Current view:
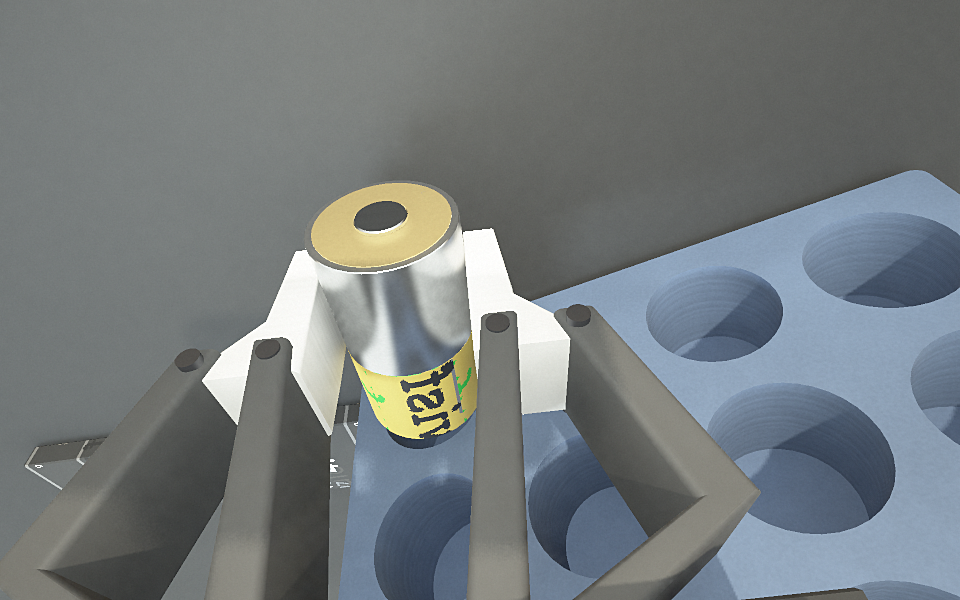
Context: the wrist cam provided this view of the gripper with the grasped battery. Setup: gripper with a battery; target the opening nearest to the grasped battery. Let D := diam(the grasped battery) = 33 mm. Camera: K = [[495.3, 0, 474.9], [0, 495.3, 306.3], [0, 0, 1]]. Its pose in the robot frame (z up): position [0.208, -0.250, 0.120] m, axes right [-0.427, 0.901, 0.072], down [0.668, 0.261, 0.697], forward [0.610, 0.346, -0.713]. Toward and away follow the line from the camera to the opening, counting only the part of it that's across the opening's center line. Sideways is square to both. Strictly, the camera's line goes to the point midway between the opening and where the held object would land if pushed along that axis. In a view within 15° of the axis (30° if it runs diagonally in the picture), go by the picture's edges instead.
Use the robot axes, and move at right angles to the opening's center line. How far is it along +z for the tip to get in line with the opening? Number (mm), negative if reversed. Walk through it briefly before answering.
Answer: Move right ≈ -0.6 mm, along [-0.64, 0.57, -0.52]
Move farther from the camera ≈ 2.3 mm, along [0.39, -0.35, -0.85]
z: -0.6 × -0.52 + 2.3 × -0.85 = -1.6 mm
Final answer: -1.6
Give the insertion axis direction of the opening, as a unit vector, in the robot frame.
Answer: [0.67, 0.75, 0.00]
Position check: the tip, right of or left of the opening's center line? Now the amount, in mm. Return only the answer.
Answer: 0.6 mm right
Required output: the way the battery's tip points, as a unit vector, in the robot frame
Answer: [0.86, 0.51, -0.01]
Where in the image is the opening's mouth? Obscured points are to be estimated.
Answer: (431, 398)
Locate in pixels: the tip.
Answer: (427, 389)
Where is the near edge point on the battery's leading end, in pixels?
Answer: (456, 428)
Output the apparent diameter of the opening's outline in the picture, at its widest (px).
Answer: 110
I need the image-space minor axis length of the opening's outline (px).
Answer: 80
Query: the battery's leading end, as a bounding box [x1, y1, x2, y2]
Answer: [372, 347, 482, 439]
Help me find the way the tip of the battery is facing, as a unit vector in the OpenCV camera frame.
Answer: [0.09, 0.70, 0.71]
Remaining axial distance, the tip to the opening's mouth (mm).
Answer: 6.5 mm
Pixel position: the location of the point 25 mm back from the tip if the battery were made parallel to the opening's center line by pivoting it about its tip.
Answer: (384, 339)
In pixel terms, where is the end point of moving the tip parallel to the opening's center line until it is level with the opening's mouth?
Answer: (436, 401)
